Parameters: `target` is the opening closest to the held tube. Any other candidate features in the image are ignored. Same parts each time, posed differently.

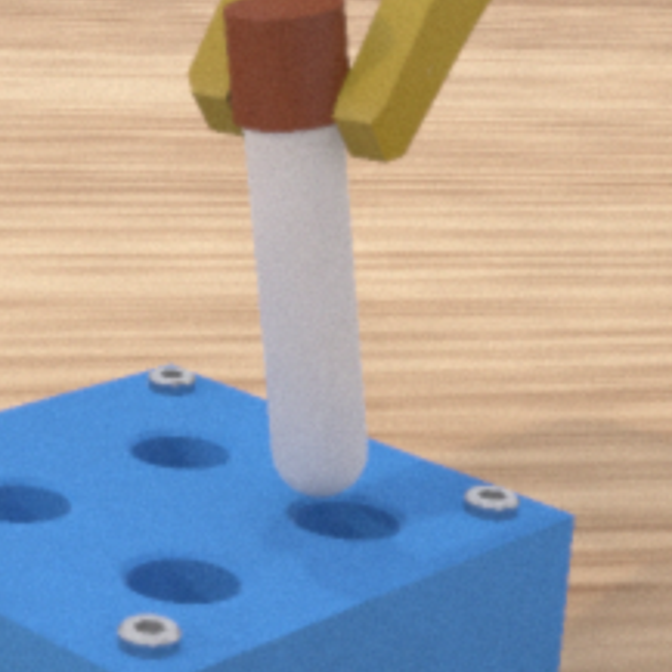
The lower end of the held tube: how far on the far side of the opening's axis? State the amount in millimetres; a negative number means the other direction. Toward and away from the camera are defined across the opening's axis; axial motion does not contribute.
1.1
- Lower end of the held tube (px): (323, 491)
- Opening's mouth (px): (346, 516)
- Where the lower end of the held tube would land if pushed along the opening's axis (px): (321, 509)
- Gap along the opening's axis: 1.7 mm

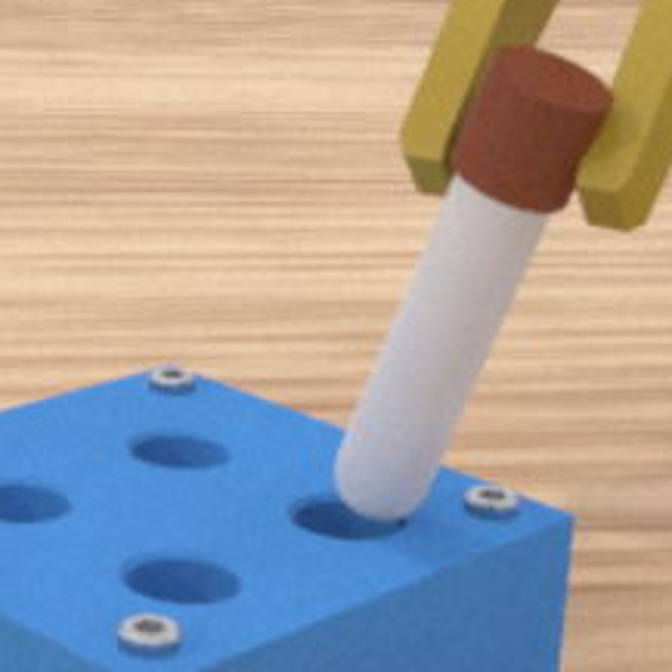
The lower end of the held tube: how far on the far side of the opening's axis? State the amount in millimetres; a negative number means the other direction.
1.0
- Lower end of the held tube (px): (366, 508)
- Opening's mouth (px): (346, 516)
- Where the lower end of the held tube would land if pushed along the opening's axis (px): (366, 513)
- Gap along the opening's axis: 0.5 mm
